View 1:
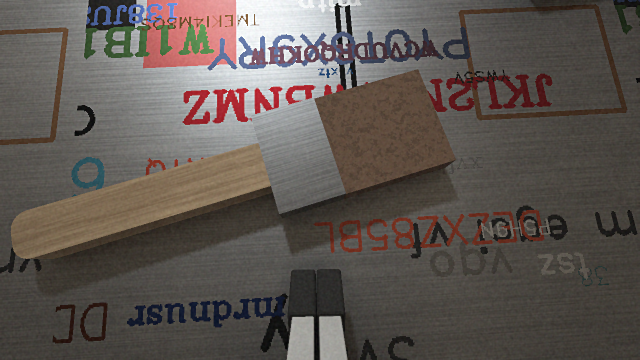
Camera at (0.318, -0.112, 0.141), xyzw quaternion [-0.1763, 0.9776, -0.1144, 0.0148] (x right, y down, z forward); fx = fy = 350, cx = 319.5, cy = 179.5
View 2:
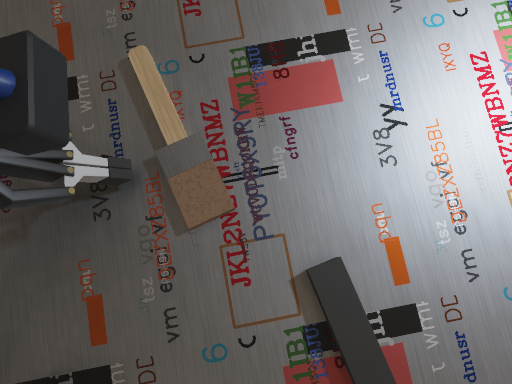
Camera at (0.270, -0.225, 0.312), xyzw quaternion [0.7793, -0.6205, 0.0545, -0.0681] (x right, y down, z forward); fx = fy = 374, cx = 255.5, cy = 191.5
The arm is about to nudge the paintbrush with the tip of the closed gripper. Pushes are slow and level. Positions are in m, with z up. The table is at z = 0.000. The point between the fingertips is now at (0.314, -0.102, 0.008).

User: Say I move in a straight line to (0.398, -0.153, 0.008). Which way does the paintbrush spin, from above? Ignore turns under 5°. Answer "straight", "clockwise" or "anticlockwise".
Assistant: clockwise
